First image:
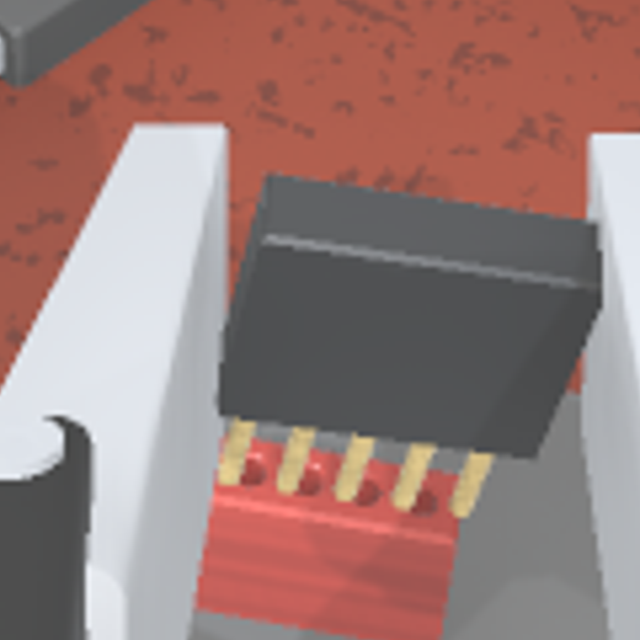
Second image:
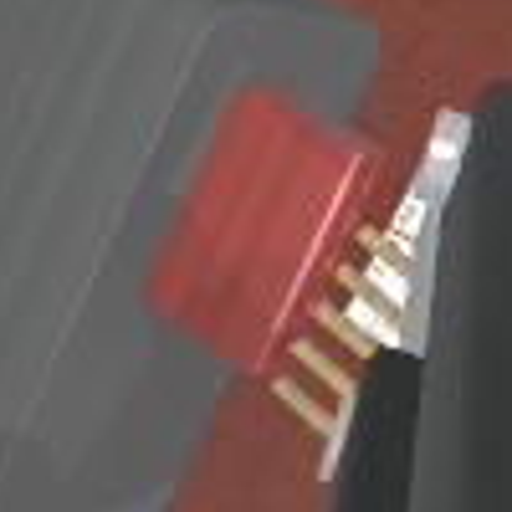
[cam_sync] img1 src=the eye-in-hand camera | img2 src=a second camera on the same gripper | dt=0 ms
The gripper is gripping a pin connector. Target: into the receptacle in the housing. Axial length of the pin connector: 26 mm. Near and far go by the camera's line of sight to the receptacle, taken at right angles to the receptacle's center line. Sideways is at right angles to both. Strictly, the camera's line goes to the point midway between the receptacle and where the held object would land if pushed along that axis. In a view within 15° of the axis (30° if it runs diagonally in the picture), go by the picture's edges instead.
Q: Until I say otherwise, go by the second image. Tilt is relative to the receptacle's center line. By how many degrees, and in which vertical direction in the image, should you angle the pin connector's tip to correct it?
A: 7° down
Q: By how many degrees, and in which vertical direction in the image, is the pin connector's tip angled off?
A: 7° up
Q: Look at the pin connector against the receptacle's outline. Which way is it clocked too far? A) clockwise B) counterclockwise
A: B
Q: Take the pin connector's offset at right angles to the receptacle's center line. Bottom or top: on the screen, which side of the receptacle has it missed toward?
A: bottom
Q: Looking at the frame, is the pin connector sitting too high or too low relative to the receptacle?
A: Too low
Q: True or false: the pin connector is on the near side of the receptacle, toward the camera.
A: True
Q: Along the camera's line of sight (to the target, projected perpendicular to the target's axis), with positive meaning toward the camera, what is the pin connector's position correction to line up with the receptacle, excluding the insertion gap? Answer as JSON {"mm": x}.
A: {"mm": -0.8}
